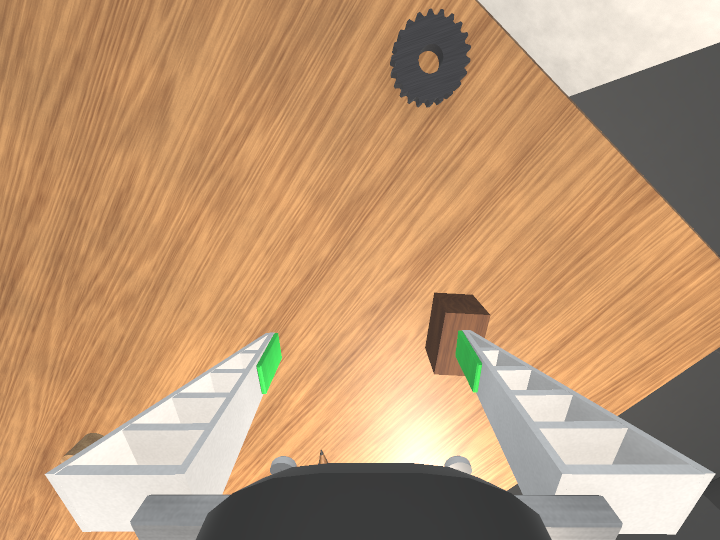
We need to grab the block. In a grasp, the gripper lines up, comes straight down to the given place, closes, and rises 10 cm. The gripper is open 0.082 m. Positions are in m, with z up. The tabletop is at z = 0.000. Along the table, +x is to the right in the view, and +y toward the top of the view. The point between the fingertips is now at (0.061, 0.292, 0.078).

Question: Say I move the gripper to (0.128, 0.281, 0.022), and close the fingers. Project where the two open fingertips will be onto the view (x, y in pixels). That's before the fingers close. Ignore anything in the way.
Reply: (405, 307) and (527, 306)

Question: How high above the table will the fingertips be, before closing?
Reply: 0.022 m

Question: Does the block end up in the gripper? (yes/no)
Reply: yes
